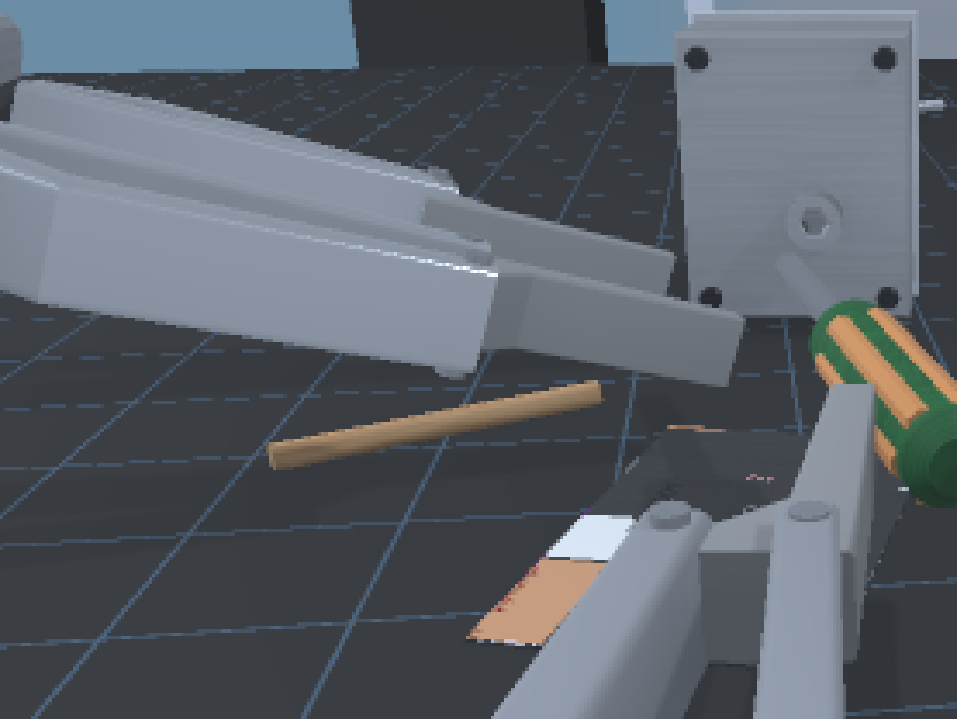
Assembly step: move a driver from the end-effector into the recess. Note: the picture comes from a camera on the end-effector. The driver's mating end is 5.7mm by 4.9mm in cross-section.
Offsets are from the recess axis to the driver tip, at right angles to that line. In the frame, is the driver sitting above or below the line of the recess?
Above
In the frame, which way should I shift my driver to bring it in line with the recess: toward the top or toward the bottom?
bottom
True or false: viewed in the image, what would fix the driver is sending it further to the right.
True
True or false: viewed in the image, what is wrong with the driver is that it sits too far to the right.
False
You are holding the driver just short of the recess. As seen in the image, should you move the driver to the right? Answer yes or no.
Yes
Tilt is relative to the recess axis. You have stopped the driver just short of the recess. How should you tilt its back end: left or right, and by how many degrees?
Left, 18.3°
